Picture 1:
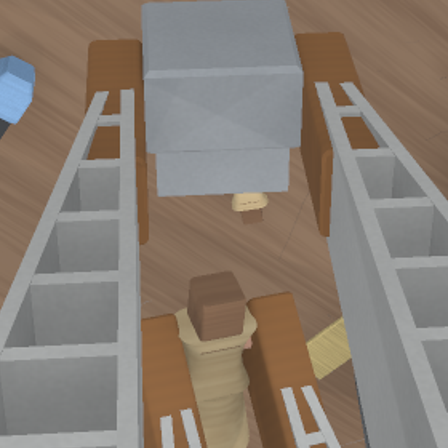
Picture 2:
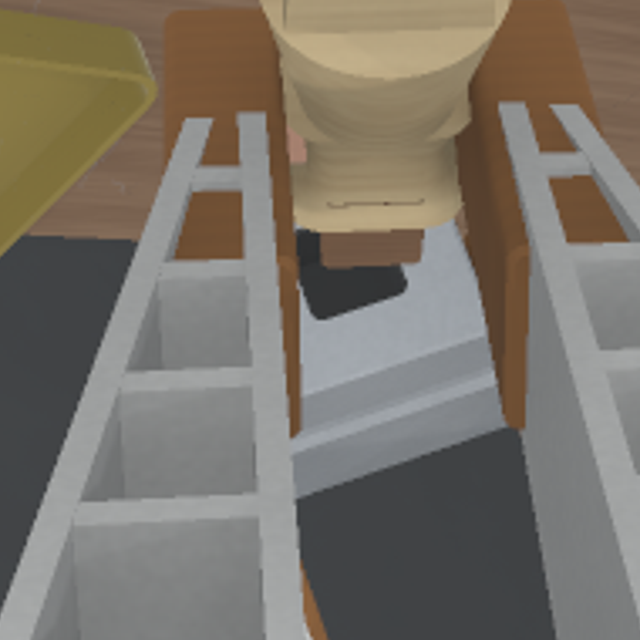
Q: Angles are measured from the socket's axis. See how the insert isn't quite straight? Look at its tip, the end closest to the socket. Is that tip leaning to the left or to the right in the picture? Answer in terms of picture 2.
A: Left
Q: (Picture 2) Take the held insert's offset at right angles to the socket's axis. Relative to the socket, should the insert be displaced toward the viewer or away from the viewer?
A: Away from the viewer
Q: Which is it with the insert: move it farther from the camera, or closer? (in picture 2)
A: Move it farther from the camera, 6.1 mm.
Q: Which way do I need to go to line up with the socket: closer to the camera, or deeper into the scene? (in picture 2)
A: Deeper into the scene.
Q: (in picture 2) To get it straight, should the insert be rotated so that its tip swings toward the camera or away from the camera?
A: Away from the camera
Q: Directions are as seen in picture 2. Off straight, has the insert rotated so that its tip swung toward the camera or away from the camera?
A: Toward the camera
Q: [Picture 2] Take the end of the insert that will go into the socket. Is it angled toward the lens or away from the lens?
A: Toward the lens
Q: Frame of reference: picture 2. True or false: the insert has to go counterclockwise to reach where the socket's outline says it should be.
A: True.
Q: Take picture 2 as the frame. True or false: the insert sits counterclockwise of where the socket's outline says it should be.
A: False.
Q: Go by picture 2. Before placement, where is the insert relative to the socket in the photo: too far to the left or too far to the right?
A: It's too far to the right.
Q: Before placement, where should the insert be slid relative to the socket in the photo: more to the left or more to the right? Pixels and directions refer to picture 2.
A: It should be slid more to the left.
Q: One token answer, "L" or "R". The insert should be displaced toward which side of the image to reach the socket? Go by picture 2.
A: L
